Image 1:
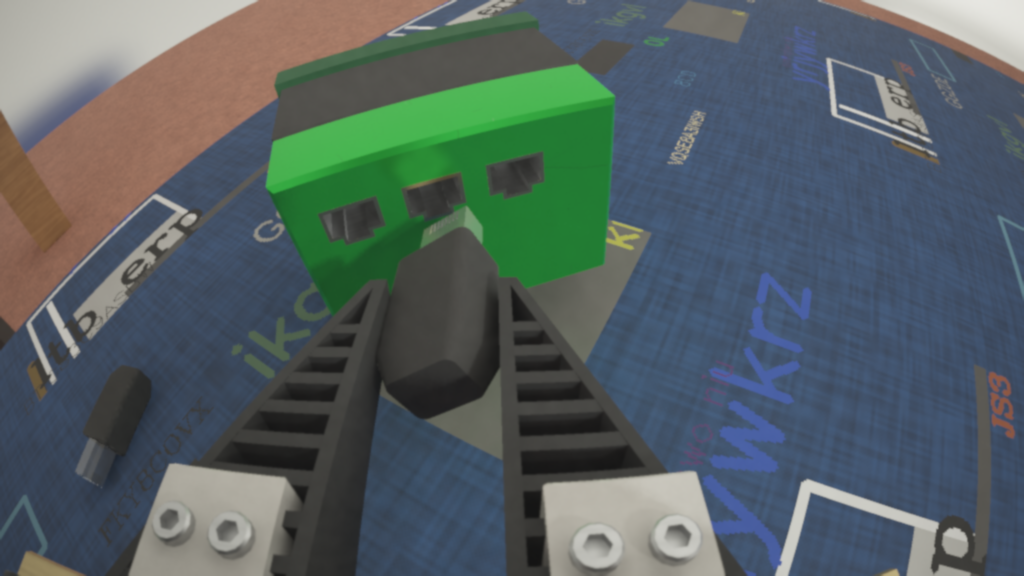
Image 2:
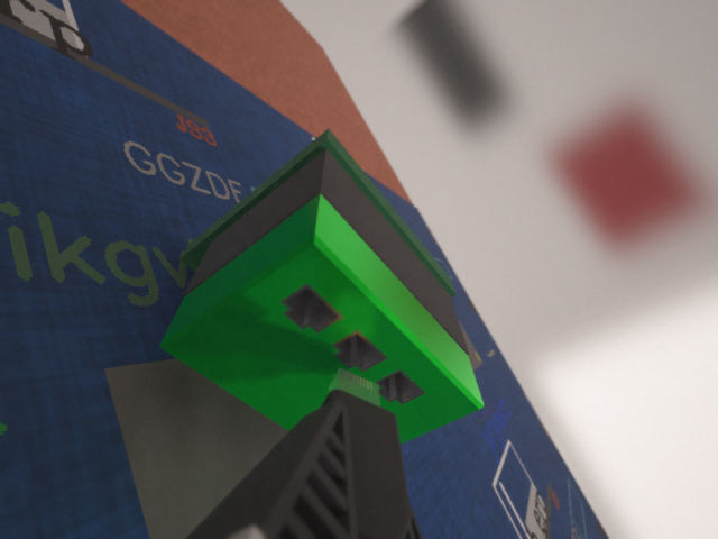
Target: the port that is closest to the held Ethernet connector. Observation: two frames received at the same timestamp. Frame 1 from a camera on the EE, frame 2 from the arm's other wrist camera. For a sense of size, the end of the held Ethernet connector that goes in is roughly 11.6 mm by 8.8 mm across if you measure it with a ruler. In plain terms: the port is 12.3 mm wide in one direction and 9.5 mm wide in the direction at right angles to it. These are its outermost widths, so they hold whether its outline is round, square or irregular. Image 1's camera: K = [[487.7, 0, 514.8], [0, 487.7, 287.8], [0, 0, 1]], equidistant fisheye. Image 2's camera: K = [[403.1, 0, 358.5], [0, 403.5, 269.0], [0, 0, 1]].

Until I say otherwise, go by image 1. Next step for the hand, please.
Swing the held Ethernet connector's tail end 14 degrees to the right and 13 degrees further from the camera, pivoting on its leading end. Roll it 24 degrees clockwise, as seen from its tail end. Move the held Ethernet connector 1.5 mm to the left and 4.2 mm nearer to the camera. Then slide it straight in.
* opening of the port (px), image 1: (434, 195)
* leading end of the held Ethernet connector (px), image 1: (453, 227)
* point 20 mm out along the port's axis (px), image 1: (453, 250)
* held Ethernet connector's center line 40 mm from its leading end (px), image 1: (438, 355)
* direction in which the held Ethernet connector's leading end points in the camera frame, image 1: [-0.04, -0.61, 0.79]
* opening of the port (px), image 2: (360, 351)
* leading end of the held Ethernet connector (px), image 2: (353, 385)
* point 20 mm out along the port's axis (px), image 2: (362, 413)
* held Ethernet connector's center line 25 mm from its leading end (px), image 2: (353, 452)
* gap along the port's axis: 8.5 mm
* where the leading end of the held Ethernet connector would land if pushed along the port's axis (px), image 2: (353, 361)
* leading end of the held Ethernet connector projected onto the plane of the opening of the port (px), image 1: (445, 206)
